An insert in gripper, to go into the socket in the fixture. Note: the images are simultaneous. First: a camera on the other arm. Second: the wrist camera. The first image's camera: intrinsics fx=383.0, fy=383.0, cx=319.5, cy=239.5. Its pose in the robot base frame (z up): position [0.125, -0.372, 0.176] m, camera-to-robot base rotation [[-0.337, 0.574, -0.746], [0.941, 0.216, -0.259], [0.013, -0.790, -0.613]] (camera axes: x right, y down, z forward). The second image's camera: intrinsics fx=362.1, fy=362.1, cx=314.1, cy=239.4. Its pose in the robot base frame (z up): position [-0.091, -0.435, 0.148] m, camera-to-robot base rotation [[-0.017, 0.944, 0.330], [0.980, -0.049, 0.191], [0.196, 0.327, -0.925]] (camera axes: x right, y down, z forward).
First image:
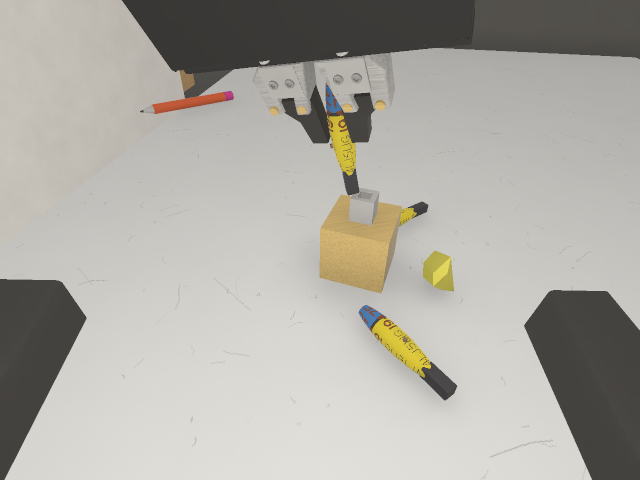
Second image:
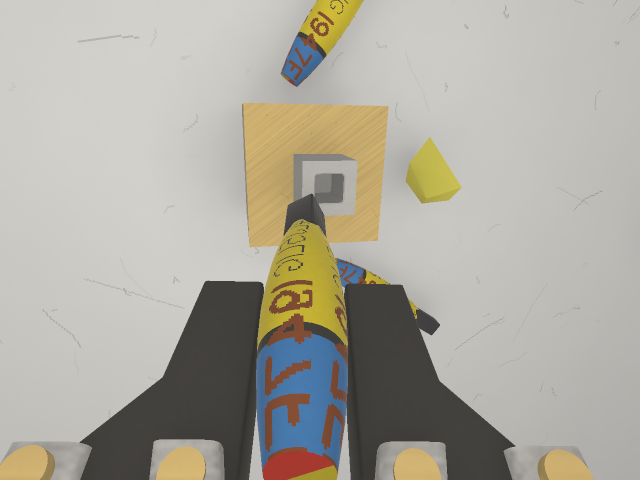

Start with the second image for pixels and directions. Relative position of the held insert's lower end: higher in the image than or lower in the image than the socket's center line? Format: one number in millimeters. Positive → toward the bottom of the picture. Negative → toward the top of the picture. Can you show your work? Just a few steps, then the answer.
Leading end at [306, 210], socket at [329, 189]
Gap along the axis ≈ 3.8 mm
Pushed straight in, it lands at [303, 206]
Its miss has a component of 16.8 px toward the bottom of the picture
Scale that way ≈ 3.75 px/mm
Offset = 16.8 / 3.75 = 4.5 mm
Answer: +4.5

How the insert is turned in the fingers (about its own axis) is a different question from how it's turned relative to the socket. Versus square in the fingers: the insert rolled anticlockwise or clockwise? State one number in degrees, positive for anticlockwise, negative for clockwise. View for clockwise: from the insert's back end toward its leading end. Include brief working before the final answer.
Across its leading end, its midline runs from [293, 216] to [318, 204]
Square in the fingers, that would run from [291, 210] to [320, 210]
So it's rolled about 29° anticlockwise
Answer: +29

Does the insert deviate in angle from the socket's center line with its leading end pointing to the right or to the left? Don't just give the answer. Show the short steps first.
Leading end at [306, 210]
50 mm back along its center line: [302, 358]
If it were straight, that would be at [376, 311]
The difference has a component of 69.9 px to the left
At about 7.67 px/mm, that's 69.9 / 7.67 = 9.1 mm
Its back end leans asin(9.1 / 50) = 10° that way, so its leading end points to the right
Answer: right

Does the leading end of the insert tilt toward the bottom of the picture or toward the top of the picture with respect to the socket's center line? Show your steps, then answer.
Leading end at [306, 210]
50 mm back along its center line: [302, 358]
If it were straight, that would be at [376, 311]
The difference has a component of 45.0 px toward the bottom of the picture
At about 6.72 px/mm, that's 45.0 / 6.72 = 6.7 mm
Its back end leans asin(6.7 / 50) = 8° that way, so its leading end points toward the top of the picture
Answer: up

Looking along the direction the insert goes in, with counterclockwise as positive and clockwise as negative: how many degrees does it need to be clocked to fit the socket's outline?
-29°

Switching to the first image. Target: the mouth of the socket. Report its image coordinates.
[365, 194]

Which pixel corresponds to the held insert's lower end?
[352, 191]

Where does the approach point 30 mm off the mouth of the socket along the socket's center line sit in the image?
[369, 148]

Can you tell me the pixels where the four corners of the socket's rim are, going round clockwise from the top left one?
[360, 190], [372, 193], [369, 199], [357, 196]

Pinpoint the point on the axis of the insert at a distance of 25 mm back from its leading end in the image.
[345, 154]

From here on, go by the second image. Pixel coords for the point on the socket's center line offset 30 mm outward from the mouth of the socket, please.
[367, 220]

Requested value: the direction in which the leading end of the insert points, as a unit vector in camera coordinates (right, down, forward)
[-0.01, -0.46, 0.89]

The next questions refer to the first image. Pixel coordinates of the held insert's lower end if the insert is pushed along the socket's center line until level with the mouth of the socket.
[352, 196]

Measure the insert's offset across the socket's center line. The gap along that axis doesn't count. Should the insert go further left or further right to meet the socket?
right

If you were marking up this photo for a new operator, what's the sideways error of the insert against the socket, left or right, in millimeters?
Left, 7.7 mm
